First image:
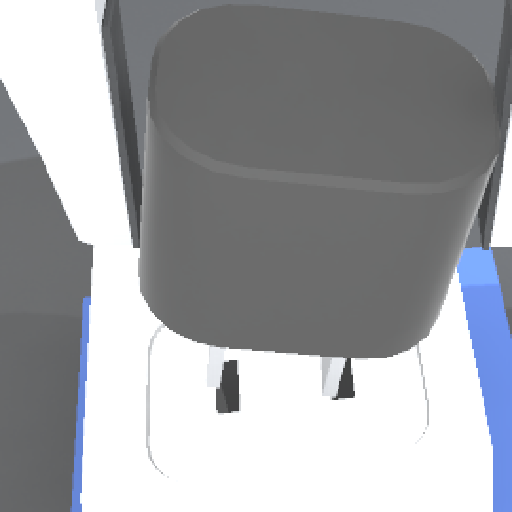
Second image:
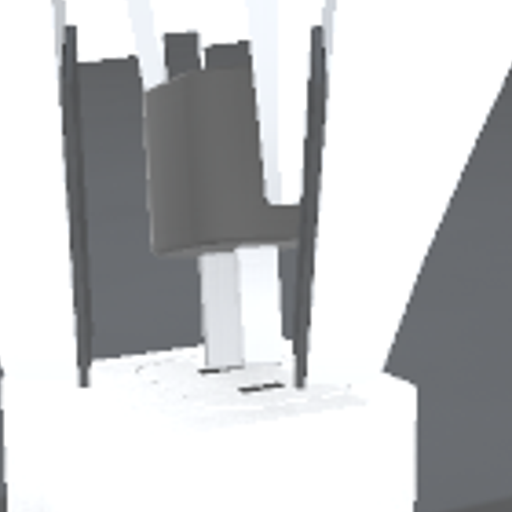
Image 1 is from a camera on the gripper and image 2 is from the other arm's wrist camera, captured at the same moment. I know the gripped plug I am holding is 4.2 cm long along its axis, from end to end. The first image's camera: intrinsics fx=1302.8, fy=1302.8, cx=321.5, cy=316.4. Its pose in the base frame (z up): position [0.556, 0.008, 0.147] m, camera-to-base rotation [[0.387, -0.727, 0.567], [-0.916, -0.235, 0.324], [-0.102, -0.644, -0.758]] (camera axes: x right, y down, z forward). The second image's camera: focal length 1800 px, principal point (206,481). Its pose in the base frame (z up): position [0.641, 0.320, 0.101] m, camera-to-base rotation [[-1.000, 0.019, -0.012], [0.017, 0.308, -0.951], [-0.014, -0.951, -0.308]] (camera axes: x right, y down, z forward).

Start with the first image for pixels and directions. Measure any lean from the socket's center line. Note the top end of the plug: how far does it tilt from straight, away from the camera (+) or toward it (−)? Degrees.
-6.2°

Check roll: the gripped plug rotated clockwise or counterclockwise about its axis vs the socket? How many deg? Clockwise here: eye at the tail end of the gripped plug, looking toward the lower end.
Clockwise, 4.3°

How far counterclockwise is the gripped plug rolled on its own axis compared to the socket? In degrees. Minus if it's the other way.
-4.3

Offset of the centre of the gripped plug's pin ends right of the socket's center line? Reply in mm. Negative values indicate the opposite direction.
-1.1

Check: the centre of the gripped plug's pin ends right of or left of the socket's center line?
Left

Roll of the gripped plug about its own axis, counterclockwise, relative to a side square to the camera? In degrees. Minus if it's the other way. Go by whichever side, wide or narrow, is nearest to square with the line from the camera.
8.2

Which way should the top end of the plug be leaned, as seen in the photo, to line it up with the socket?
Left

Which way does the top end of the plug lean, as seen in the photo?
Right
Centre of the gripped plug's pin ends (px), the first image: (271,370)
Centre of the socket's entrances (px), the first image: (283,379)
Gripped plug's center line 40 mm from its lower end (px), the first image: (324,109)
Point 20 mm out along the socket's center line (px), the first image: (258,258)
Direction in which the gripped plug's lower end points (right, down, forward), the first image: [-0.14, 0.59, 0.79]
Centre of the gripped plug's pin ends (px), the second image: (243,367)
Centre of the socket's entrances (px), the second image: (240,378)
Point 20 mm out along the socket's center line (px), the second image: (239,246)
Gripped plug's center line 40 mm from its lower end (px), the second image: (228,97)
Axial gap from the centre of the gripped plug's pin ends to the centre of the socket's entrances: 2.0 mm
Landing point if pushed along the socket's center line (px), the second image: (244,380)
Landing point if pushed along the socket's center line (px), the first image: (273,380)

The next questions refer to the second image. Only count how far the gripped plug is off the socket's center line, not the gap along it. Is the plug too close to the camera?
Yes.

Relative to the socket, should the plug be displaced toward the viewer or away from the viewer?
Away from the viewer

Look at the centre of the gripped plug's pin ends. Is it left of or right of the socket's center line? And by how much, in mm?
Right, 0.6 mm
